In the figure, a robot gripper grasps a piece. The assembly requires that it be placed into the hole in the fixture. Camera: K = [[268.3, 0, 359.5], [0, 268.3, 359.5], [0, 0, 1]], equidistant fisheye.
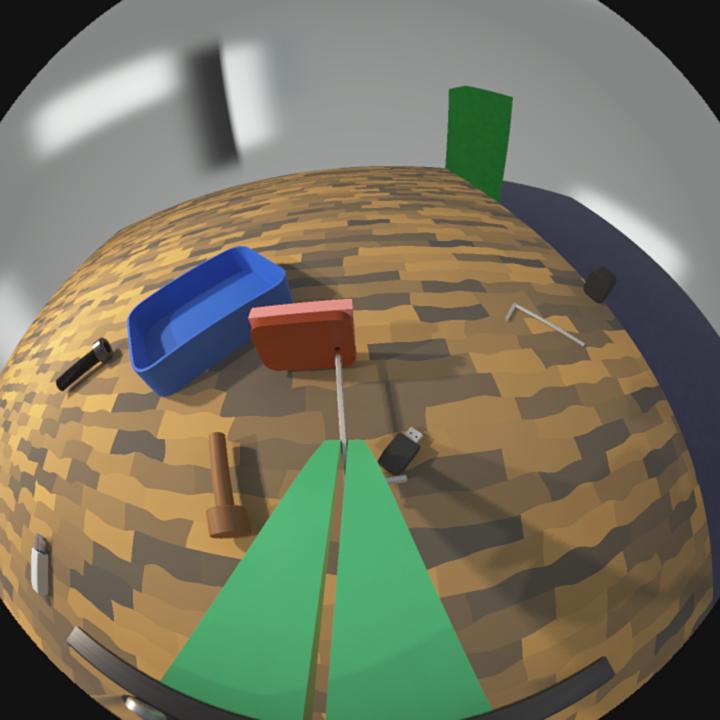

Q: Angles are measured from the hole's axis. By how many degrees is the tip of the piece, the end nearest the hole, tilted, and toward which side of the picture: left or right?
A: 3° to the left

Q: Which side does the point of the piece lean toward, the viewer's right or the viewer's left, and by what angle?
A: The viewer's left, 3°

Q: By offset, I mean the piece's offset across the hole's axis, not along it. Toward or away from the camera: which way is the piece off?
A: Away from the camera
